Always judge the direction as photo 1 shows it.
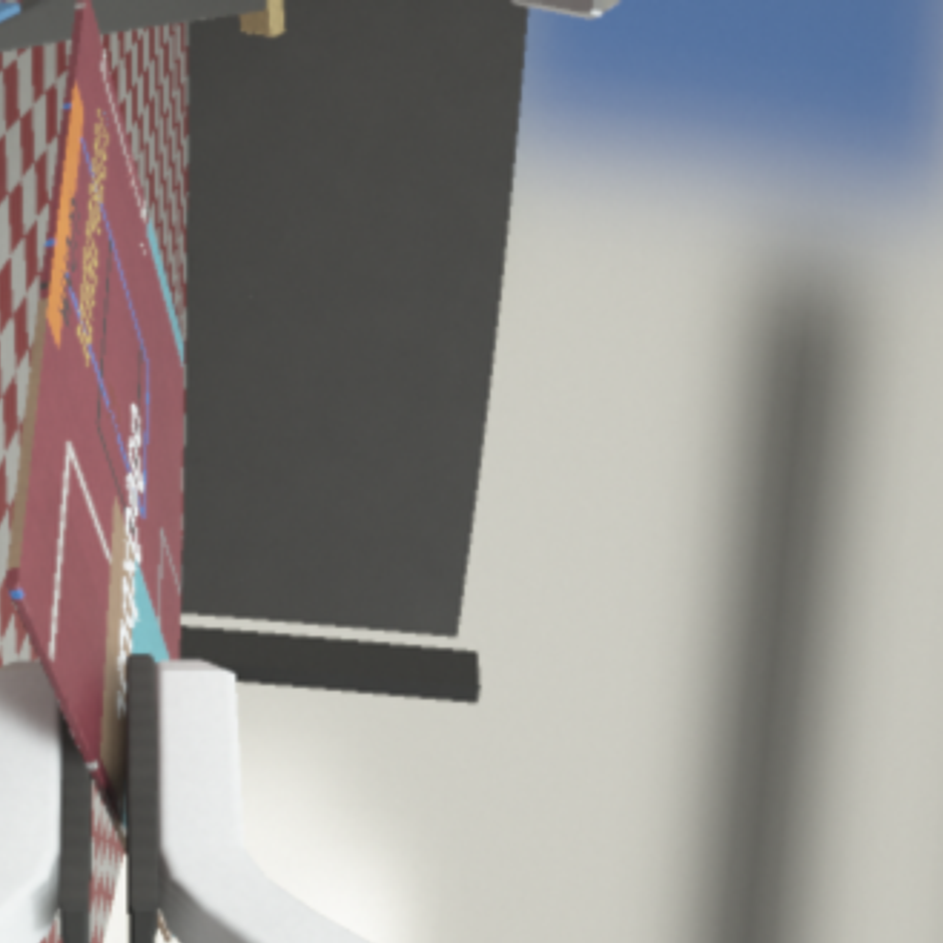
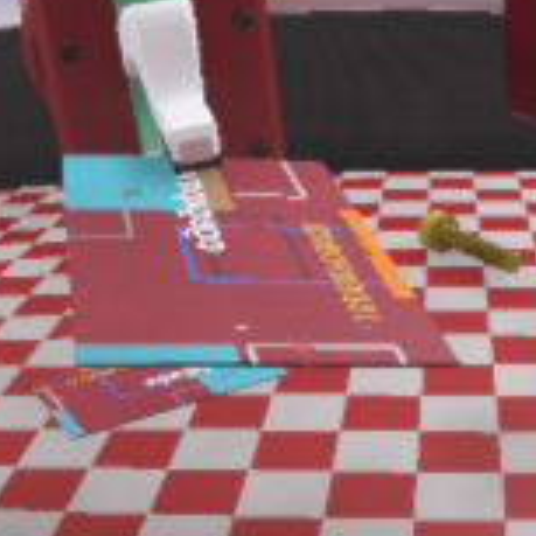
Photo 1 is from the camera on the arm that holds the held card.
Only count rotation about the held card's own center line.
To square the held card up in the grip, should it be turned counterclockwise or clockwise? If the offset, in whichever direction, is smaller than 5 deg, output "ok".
clockwise

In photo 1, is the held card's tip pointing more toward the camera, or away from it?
away
